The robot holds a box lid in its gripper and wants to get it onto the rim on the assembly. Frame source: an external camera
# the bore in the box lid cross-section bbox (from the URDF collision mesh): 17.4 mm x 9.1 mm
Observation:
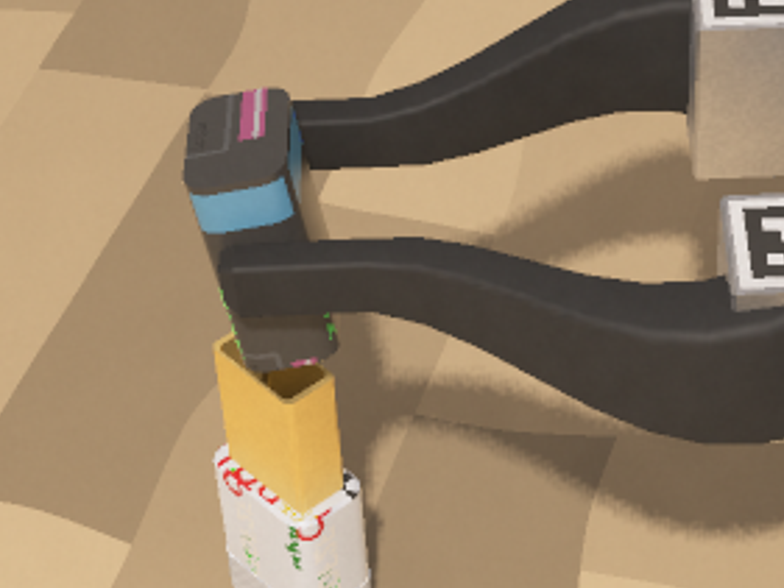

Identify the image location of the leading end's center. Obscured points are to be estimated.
(293, 320)
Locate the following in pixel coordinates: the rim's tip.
(272, 361)
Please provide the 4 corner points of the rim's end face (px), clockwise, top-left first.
(209, 345), (257, 316), (336, 376), (288, 407)
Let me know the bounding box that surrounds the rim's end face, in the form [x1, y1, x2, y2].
[209, 316, 336, 407]
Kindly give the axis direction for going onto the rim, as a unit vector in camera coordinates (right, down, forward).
[0.00, 0.71, 0.71]
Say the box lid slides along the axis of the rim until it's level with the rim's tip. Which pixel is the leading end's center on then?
(297, 353)
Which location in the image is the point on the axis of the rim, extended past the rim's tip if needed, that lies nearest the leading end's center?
(268, 327)
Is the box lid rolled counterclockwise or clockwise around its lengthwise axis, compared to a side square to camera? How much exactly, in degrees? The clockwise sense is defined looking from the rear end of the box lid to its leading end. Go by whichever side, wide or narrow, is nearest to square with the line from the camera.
Clockwise, 11 degrees
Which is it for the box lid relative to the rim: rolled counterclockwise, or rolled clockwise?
Clockwise
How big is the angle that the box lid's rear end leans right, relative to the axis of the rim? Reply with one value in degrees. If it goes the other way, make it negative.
-8
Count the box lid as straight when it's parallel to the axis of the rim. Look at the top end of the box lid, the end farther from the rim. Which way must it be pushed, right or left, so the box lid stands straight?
Right
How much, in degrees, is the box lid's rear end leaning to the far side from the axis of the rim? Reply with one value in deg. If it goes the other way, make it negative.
6
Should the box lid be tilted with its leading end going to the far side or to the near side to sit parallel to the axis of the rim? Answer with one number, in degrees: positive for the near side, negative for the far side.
-6
